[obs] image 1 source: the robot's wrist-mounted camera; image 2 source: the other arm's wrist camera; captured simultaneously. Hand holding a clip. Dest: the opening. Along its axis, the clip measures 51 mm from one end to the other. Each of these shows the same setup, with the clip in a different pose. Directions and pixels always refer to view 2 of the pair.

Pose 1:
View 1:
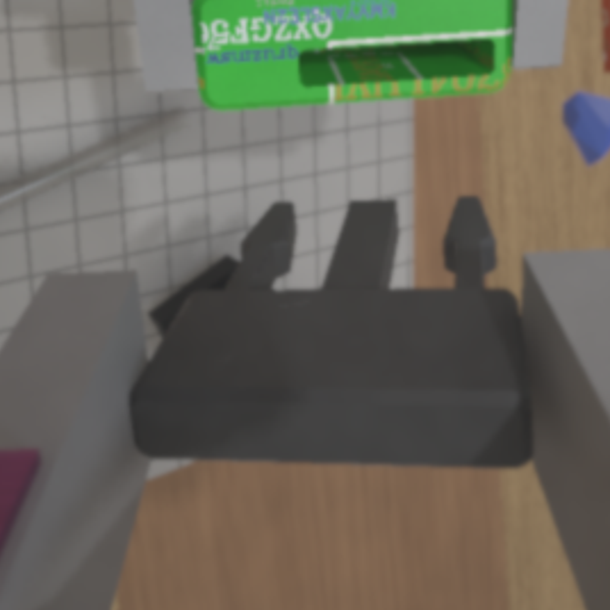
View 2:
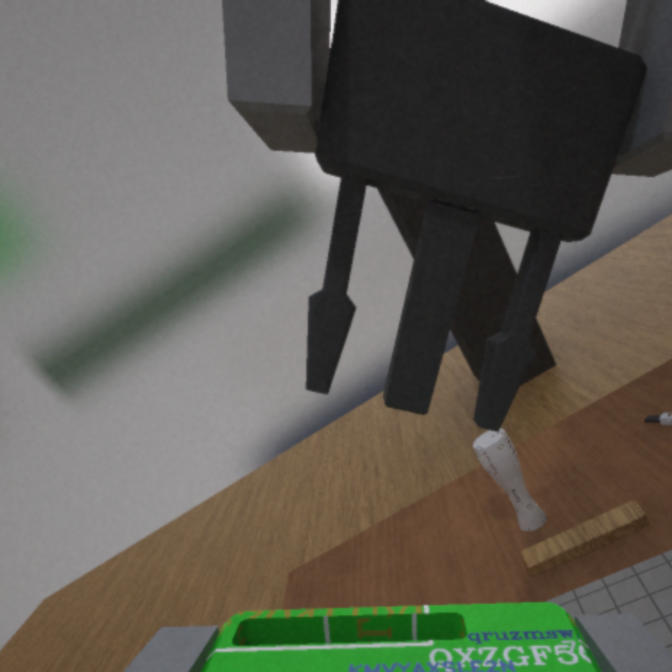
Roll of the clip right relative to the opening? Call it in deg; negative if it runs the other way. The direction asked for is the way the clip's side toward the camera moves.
3
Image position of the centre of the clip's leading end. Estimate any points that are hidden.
(403, 407)
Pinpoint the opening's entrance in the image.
(350, 628)
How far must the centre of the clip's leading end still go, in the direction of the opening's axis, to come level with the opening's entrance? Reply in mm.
32 mm

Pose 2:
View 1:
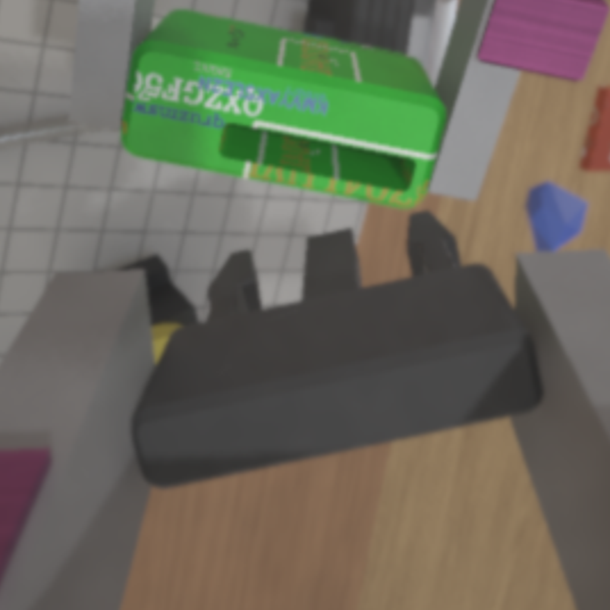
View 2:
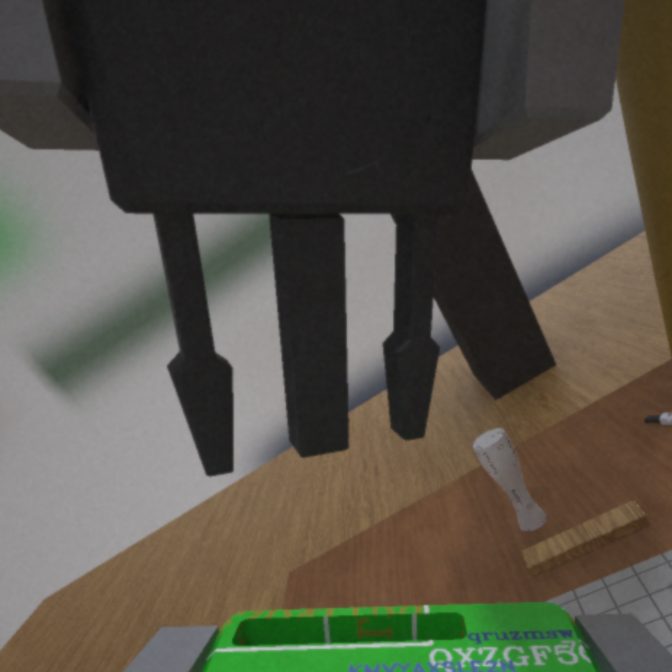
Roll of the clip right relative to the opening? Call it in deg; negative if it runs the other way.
25
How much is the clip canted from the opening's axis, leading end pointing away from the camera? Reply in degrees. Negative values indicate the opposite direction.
9
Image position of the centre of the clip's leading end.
(319, 447)
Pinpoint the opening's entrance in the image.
(350, 628)
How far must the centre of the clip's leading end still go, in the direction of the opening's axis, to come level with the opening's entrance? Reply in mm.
30 mm

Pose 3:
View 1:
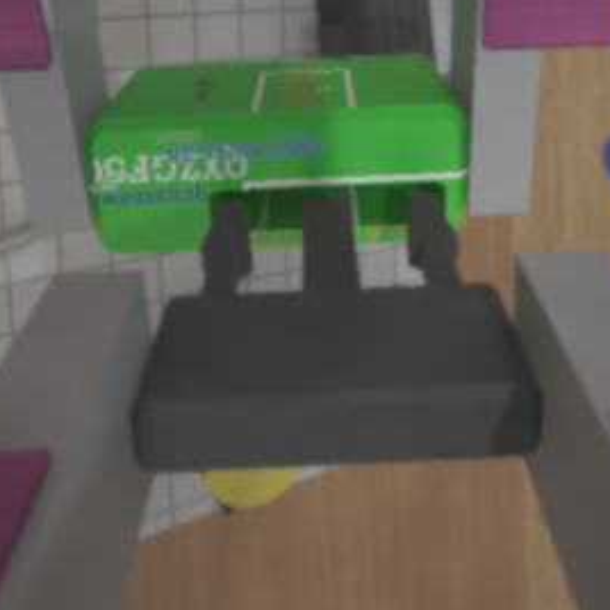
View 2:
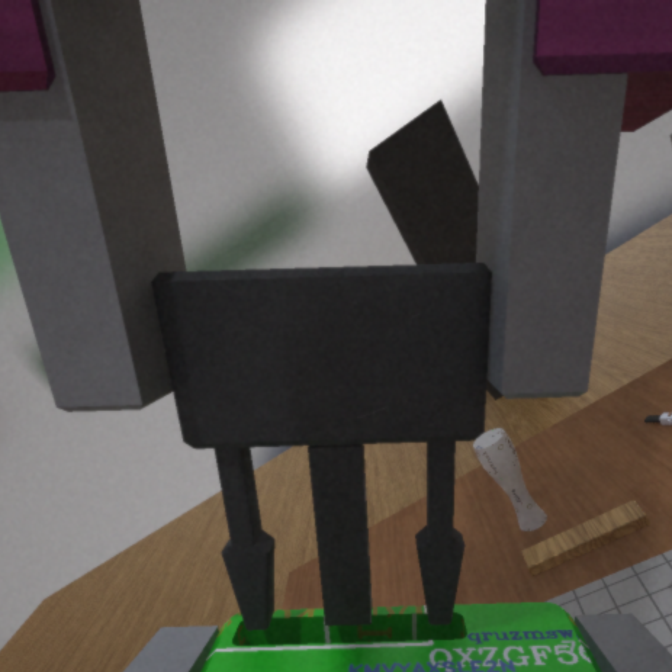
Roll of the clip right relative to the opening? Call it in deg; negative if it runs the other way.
0
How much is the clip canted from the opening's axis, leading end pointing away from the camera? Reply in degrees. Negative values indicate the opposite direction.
0
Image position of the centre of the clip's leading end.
(349, 616)
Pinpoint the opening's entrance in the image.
(350, 628)
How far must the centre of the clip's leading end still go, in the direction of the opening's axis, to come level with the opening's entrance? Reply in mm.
2 mm
